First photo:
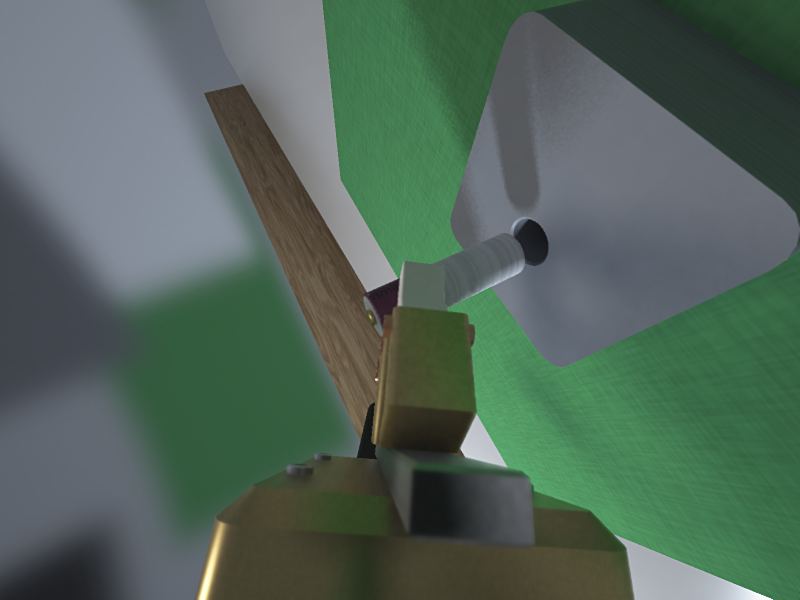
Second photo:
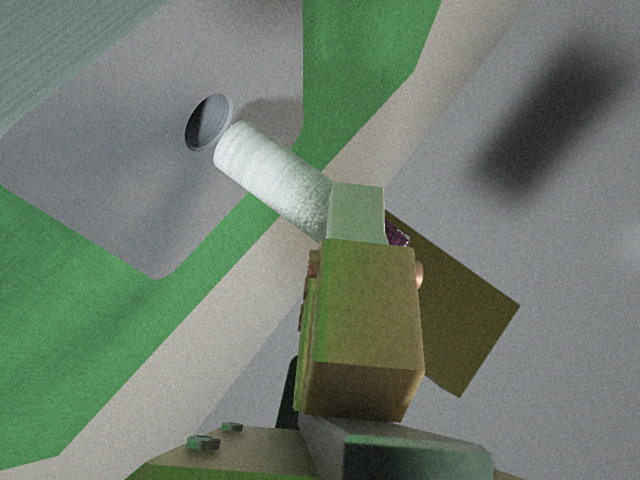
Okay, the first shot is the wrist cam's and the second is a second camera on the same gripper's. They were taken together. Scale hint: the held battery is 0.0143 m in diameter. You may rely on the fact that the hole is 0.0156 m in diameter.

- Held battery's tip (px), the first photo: (509, 253)
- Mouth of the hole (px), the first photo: (528, 242)
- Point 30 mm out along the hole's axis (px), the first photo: (454, 276)
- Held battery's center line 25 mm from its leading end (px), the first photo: (445, 283)
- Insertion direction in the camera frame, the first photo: [0.88, -0.41, 0.25]
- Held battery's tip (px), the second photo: (232, 144)
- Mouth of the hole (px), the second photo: (209, 123)
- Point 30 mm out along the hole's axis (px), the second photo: (300, 189)
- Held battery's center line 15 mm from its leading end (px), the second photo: (278, 177)
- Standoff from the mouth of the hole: 8.7 mm
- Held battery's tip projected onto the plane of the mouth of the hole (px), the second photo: (207, 125)
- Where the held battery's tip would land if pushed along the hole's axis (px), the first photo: (529, 244)
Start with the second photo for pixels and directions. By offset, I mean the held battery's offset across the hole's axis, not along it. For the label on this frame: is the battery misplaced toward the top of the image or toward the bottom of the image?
Bottom
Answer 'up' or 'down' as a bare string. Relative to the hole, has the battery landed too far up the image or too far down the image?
down
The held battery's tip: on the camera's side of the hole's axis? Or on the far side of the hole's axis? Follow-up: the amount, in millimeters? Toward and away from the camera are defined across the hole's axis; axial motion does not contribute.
0.3 mm to the camera's side
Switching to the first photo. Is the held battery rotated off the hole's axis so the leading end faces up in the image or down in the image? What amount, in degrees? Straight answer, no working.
0°
